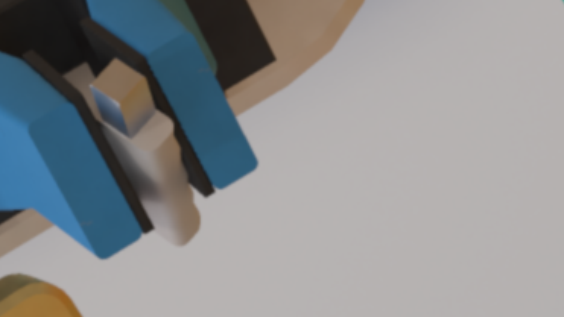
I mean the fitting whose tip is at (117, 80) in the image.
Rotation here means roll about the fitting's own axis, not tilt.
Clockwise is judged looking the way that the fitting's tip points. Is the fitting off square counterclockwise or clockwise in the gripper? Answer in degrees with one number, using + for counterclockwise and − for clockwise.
-19

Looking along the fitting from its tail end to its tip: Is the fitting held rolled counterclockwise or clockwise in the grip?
Clockwise

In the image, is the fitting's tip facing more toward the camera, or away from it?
Toward

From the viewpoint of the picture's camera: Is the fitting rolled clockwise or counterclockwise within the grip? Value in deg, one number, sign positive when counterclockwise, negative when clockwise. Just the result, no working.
19
